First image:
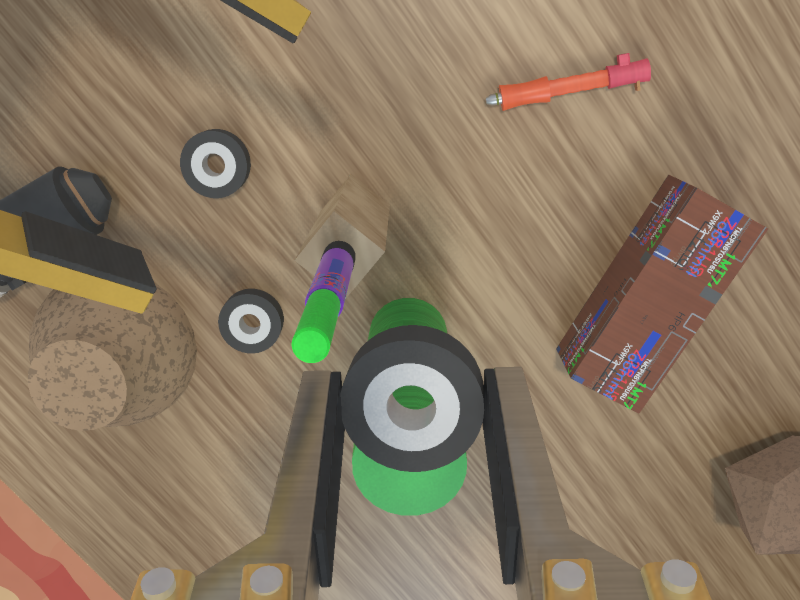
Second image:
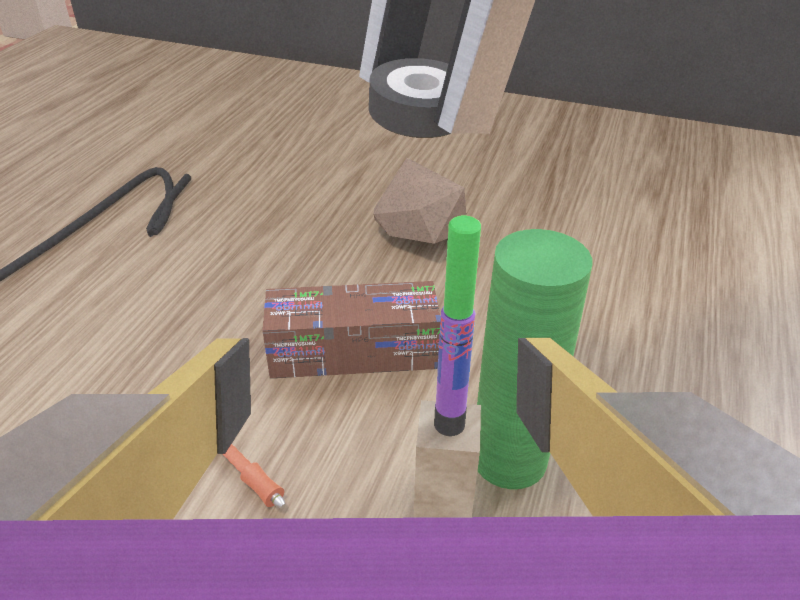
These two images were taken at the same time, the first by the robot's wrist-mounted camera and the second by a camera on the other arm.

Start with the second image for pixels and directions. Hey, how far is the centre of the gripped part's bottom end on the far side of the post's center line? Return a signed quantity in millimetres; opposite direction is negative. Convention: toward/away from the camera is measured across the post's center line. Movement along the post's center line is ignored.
19

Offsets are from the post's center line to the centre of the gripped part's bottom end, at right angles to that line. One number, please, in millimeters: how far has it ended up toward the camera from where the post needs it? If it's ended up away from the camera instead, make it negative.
-19 mm

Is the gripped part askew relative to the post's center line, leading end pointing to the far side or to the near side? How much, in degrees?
far side, 3°

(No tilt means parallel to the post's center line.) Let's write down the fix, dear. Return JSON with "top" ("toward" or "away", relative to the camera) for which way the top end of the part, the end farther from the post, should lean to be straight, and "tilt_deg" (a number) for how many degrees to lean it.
{"top": "away", "tilt_deg": 3}

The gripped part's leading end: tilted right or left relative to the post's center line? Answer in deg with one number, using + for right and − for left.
-3
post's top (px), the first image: (310,346)
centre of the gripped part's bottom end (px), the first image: (414,388)
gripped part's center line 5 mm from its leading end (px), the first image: (412,398)
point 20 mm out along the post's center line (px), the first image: (299,381)
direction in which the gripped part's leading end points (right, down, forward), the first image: [0.09, -0.32, 0.94]
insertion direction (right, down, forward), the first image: [0.01, -0.31, 0.95]
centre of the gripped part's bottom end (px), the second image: (419,113)
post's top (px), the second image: (465,223)
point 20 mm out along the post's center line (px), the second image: (470,156)
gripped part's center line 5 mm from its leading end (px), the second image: (420,96)
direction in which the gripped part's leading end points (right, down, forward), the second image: [-0.06, 0.72, 0.69]
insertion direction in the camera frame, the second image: [-0.01, 0.77, 0.64]
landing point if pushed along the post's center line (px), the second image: (417,185)
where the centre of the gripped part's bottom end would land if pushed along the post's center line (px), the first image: (413,347)
